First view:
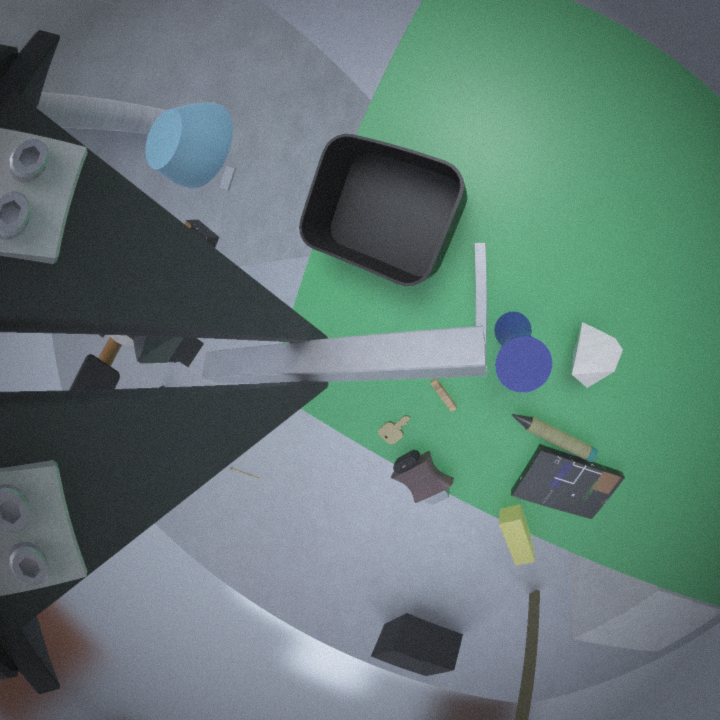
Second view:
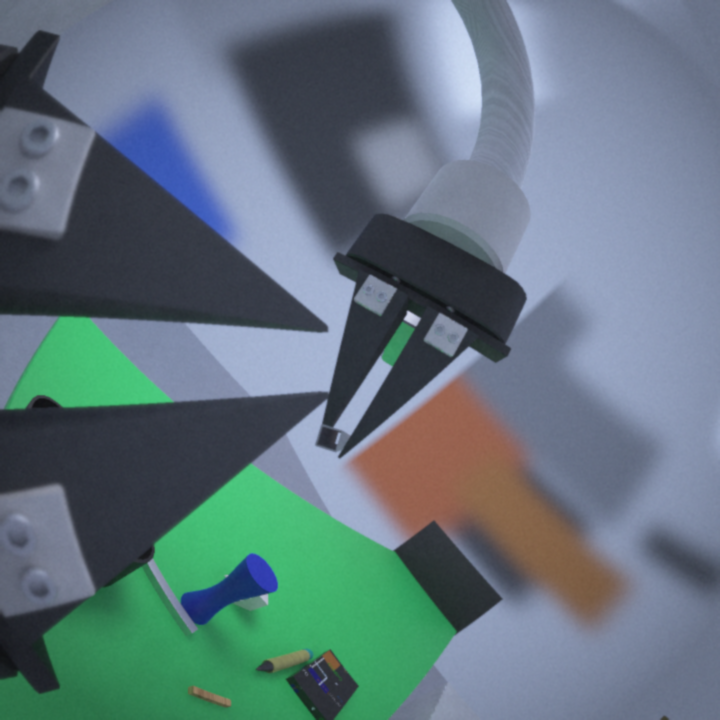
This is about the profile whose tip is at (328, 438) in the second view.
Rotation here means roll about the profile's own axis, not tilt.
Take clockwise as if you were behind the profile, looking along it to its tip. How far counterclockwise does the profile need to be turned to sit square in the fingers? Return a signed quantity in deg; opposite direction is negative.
17
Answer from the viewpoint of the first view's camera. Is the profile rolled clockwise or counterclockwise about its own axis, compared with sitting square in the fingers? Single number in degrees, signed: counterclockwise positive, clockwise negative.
-17
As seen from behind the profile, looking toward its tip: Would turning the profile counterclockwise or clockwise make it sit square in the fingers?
counterclockwise
